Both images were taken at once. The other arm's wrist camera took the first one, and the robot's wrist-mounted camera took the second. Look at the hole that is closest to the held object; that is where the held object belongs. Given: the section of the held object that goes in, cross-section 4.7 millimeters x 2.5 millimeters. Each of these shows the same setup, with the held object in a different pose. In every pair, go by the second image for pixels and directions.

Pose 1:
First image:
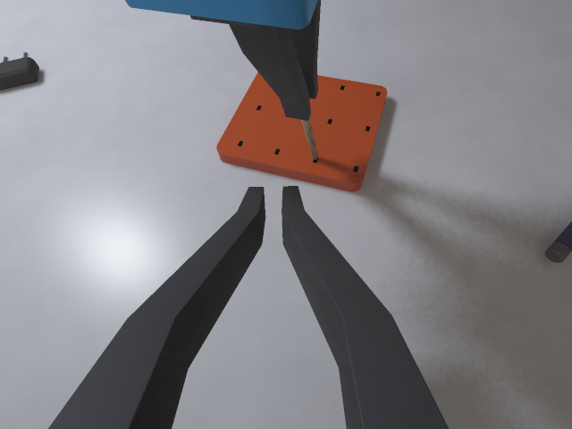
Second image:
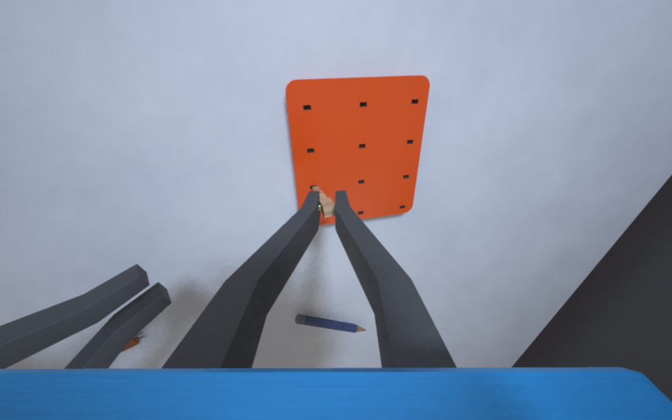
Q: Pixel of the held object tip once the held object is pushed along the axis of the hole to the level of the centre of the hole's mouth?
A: [314, 186]

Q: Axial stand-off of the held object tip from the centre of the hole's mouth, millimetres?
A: 1.7 mm

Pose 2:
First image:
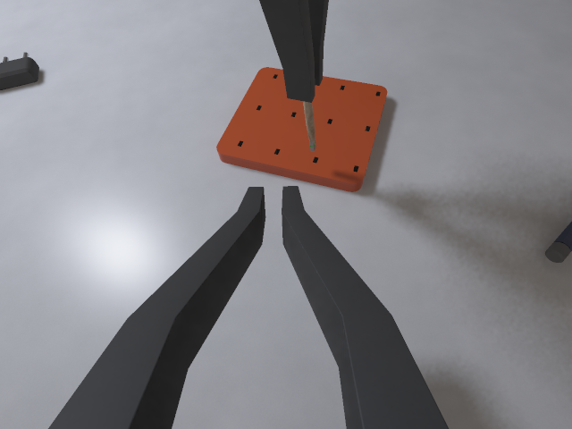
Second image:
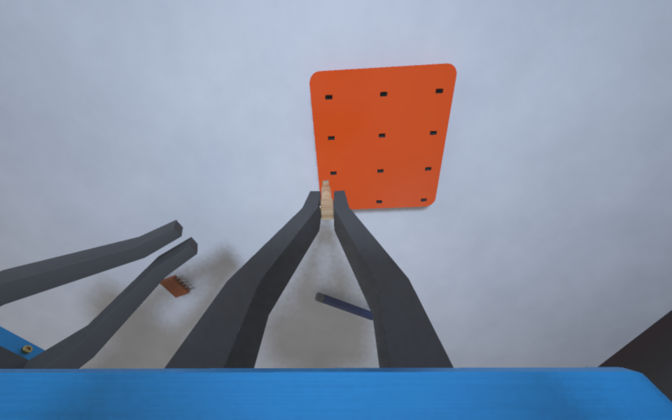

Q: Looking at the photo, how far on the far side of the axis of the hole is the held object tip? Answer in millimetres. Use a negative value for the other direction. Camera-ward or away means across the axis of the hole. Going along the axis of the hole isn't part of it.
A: 0.9

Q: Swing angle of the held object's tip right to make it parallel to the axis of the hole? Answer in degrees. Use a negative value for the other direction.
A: 3

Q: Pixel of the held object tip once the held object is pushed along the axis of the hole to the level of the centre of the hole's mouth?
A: [326, 173]

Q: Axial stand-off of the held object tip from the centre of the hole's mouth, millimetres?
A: 17.9 mm

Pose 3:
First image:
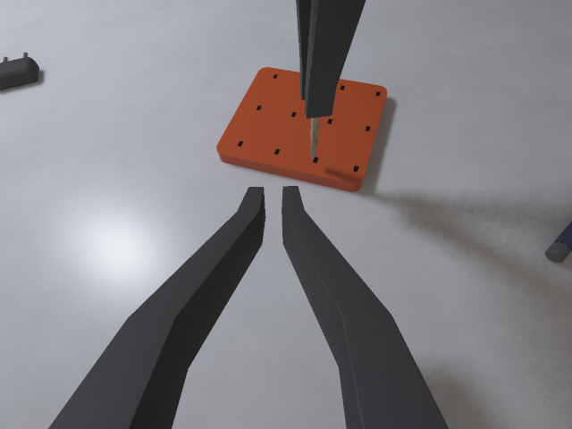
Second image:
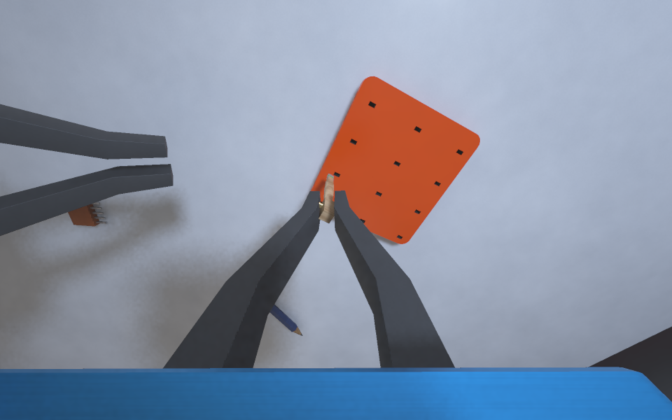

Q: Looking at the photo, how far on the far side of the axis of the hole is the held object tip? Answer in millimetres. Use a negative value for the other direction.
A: -2.5

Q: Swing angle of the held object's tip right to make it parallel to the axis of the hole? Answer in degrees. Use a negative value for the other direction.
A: -1

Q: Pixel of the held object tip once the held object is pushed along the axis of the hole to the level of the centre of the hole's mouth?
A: [330, 171]

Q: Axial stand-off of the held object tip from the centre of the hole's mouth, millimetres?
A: 11.3 mm

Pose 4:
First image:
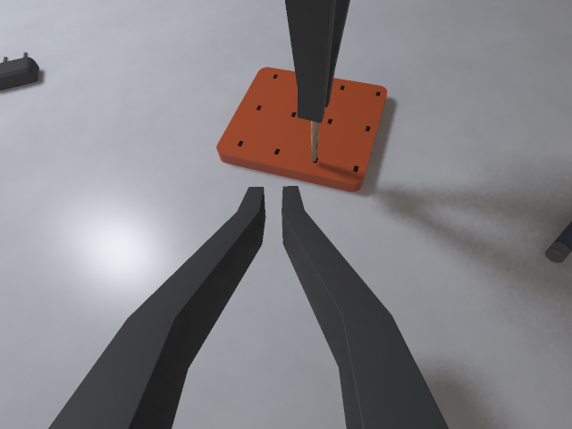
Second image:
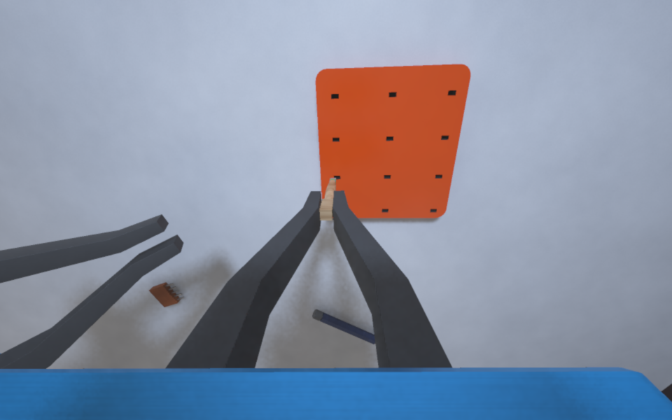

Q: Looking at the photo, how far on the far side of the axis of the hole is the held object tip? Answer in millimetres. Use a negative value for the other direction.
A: 0.6

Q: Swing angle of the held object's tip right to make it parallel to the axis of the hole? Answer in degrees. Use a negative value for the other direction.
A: 0

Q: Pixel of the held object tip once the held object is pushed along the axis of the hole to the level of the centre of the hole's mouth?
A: [333, 177]

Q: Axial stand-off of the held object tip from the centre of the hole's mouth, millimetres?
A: 4.6 mm

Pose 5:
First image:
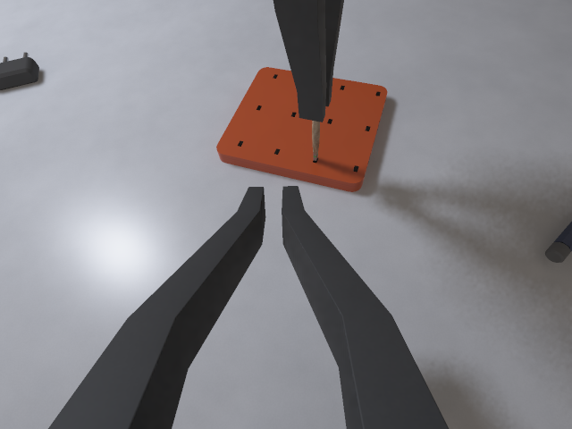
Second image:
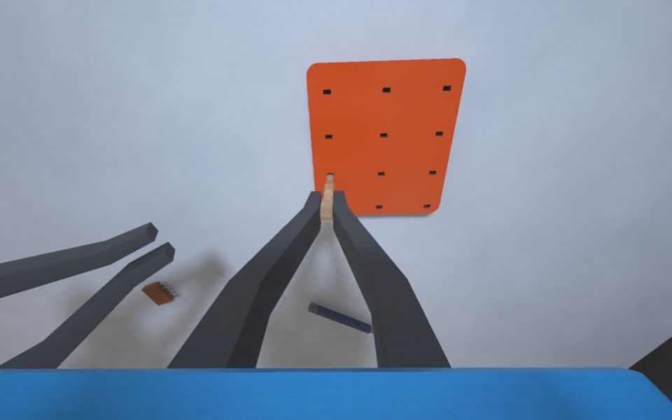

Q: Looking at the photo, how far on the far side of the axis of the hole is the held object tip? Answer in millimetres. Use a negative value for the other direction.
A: 0.0

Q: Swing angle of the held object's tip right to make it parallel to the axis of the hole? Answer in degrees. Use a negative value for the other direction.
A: 0

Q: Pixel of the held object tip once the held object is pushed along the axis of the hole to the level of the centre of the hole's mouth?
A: [330, 175]

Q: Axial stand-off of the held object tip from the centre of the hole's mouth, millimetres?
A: 1.9 mm
